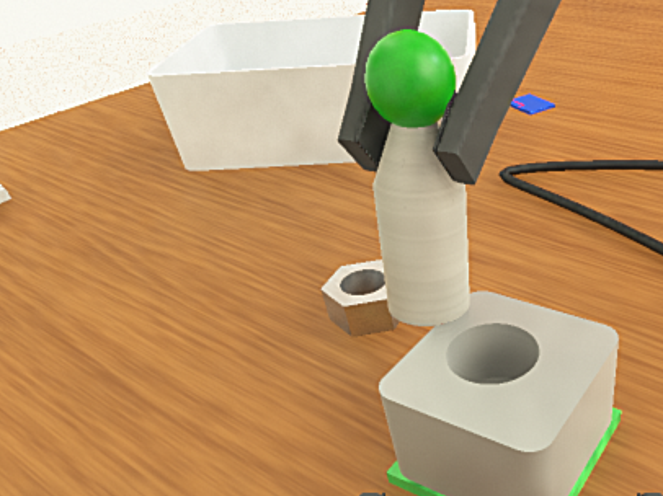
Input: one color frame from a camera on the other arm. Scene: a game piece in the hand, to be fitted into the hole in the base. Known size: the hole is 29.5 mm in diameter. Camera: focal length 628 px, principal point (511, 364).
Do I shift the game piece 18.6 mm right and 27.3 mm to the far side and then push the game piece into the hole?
No. That move goes the wrong way. Swing the game piece's top 4° left and 4° to the near side, pivoting on its bottom. Move the game piece 18.6 mm right and 27.3 mm to the near side. Then guide it straight in.

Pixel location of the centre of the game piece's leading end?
(429, 304)

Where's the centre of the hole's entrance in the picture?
(492, 352)

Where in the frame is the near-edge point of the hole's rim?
(498, 383)

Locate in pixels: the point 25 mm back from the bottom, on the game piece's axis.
(423, 237)

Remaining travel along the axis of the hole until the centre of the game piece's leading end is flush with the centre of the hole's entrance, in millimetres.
1.4 mm

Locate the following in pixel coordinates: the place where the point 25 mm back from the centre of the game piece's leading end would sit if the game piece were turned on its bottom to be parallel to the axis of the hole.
(418, 240)

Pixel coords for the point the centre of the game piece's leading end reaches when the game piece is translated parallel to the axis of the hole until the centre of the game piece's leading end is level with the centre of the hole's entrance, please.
(429, 308)
